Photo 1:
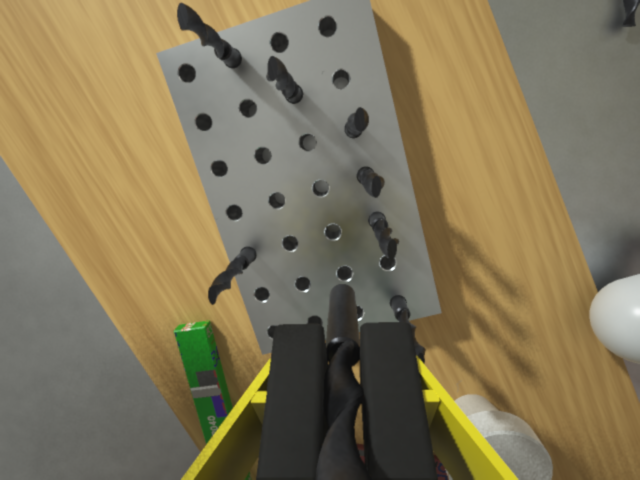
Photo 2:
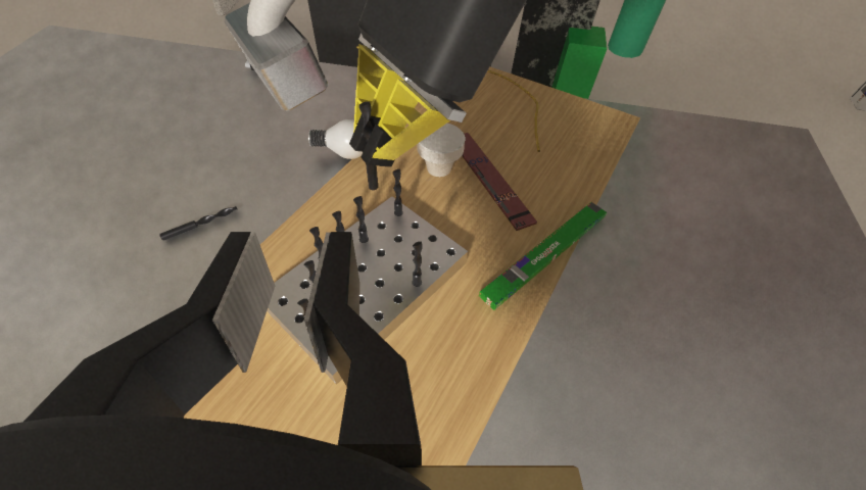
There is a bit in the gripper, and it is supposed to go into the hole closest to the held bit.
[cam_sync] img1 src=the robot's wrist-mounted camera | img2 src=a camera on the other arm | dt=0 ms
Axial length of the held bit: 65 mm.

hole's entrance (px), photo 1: (332, 232)
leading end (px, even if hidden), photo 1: (342, 294)
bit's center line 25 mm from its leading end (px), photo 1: (342, 343)
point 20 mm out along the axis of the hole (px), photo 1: (331, 243)
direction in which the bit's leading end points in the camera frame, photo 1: [0.05, -0.23, 0.97]
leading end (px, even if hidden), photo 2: (373, 187)
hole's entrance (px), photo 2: (380, 253)
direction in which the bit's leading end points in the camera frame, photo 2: [-0.02, 0.60, 0.80]
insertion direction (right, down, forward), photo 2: [-0.02, 0.60, 0.80]
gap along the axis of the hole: 0.0699 m
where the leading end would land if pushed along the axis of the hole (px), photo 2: (380, 248)
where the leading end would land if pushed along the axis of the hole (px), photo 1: (341, 235)

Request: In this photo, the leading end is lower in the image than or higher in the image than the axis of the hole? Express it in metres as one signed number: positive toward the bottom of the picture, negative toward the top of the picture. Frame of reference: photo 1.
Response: 0.0014

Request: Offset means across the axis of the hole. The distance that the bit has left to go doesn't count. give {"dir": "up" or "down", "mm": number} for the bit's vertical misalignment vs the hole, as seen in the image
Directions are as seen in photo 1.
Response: {"dir": "down", "mm": 1.4}

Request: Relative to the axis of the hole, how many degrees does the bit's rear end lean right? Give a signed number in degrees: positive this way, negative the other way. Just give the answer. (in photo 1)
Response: 0

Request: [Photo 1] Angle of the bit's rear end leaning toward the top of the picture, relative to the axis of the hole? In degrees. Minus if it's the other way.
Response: 0
